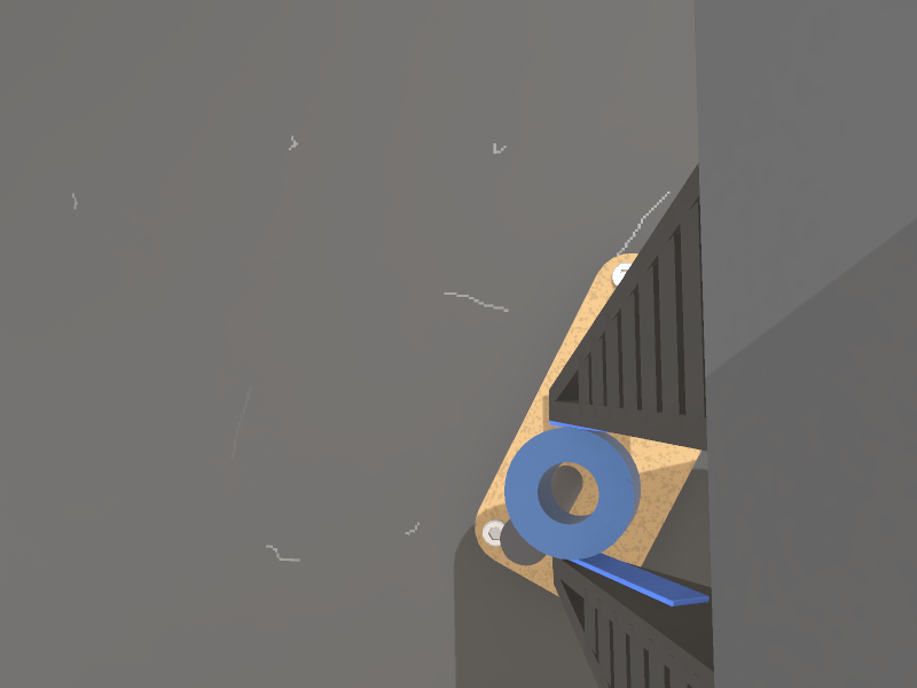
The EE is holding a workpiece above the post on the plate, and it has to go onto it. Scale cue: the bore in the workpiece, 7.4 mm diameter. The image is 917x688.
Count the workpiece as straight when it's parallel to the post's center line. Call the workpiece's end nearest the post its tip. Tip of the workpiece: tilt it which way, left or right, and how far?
5° to the left

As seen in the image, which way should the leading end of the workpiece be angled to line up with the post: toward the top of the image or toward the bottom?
top

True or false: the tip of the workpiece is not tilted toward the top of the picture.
True

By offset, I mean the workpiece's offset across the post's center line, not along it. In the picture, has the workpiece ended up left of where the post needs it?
No

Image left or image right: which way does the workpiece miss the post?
Image right

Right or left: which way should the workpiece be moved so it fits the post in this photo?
left

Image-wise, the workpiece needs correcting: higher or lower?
Lower
